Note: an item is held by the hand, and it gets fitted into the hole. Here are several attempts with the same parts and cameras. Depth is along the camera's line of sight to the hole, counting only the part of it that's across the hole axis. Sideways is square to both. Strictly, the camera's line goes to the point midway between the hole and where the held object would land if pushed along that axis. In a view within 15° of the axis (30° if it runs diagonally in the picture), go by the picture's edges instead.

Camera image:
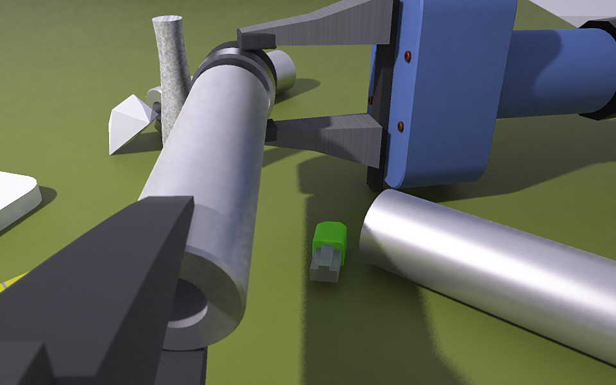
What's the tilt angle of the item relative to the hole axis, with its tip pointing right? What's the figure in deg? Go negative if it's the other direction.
-2
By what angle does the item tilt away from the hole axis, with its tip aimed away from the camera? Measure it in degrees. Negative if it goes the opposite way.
-4
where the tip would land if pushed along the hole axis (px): (232, 96)
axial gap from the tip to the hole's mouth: 10 mm

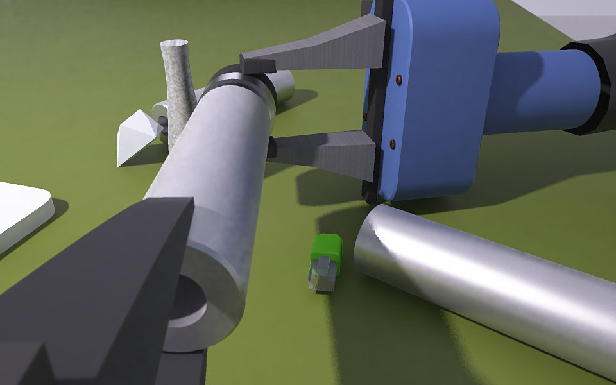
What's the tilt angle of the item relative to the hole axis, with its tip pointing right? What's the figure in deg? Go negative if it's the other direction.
0
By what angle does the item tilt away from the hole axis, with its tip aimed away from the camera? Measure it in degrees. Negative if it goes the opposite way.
0
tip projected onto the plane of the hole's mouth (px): (237, 107)
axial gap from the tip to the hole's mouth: 22 mm

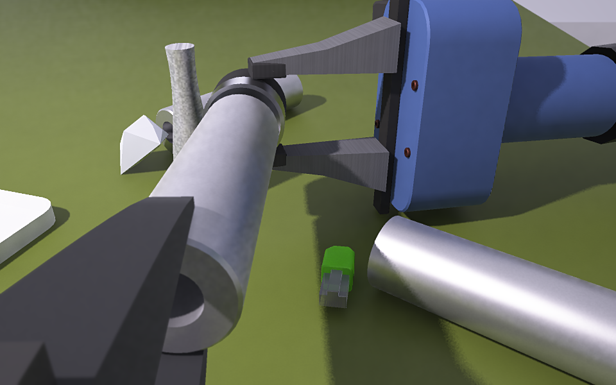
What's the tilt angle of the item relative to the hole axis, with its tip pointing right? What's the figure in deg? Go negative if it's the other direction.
2
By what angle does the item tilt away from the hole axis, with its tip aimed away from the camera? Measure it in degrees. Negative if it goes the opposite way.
1
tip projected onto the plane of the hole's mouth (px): (243, 124)
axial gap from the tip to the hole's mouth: 10 mm

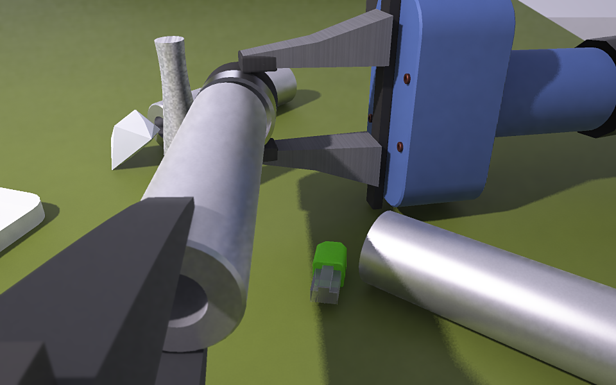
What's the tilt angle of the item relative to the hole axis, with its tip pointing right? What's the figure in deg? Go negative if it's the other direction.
-1
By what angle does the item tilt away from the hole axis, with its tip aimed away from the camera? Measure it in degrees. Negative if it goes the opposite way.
0
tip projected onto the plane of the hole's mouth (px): (230, 114)
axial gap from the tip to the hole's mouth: 8 mm
